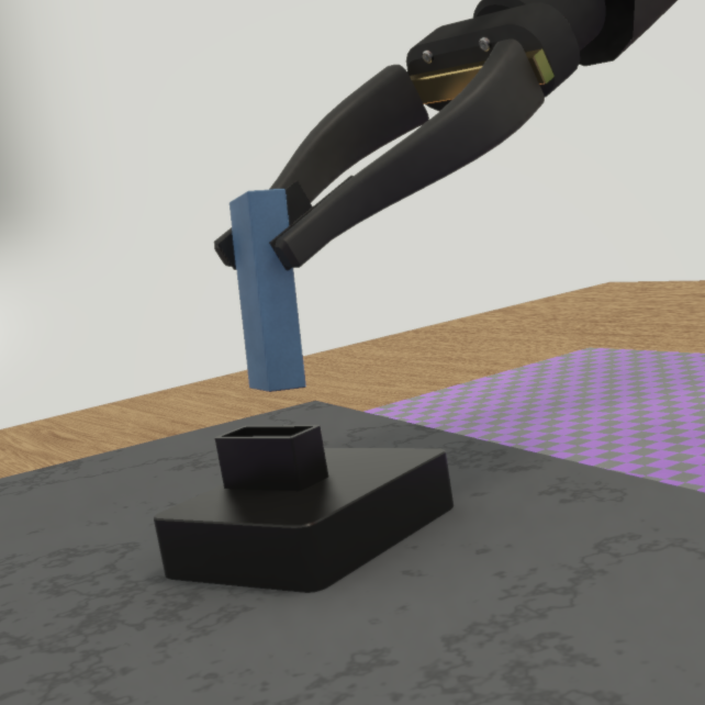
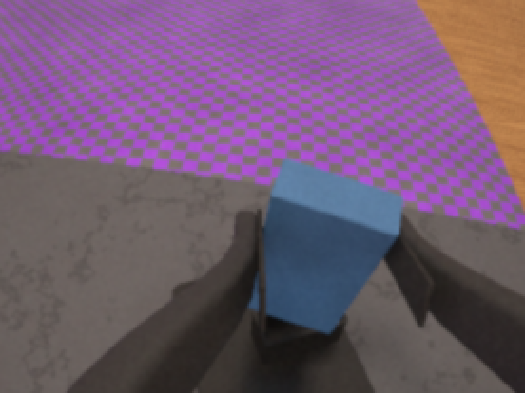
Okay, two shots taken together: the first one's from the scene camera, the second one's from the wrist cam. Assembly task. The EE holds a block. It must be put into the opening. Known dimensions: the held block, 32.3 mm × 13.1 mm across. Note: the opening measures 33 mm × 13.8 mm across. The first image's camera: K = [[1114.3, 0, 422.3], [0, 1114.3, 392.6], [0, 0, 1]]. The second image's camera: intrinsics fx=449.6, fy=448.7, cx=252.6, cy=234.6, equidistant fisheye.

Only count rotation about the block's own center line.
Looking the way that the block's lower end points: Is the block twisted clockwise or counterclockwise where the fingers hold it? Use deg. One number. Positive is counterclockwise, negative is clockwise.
-18
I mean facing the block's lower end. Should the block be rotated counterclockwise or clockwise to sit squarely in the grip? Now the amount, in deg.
18° clockwise
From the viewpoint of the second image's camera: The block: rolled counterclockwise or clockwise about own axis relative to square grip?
clockwise
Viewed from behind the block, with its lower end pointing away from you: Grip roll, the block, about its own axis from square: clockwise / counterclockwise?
clockwise
